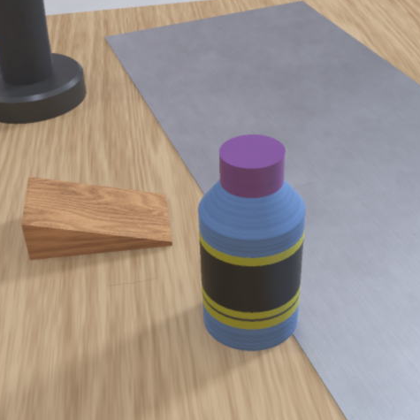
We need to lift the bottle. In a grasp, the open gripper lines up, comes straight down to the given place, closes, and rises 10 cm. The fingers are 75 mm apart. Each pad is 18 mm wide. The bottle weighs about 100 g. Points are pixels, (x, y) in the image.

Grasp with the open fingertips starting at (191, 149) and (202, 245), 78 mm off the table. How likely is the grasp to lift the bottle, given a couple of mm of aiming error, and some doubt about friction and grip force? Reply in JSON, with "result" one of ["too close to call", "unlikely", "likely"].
{"result": "unlikely"}
